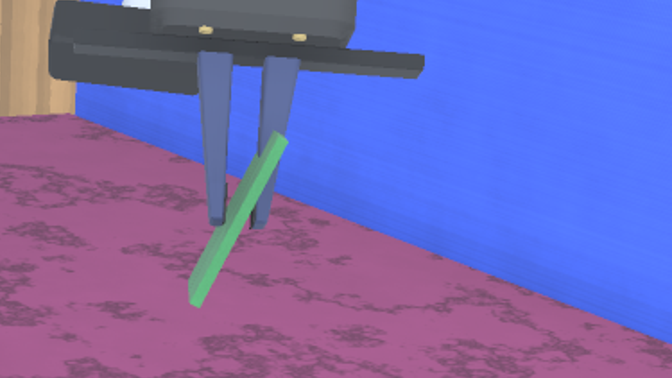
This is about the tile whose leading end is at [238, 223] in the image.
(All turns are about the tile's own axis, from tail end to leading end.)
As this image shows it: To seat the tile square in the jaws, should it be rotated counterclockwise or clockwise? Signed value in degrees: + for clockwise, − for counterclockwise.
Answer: -23.8
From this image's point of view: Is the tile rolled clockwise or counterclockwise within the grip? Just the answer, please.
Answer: Clockwise
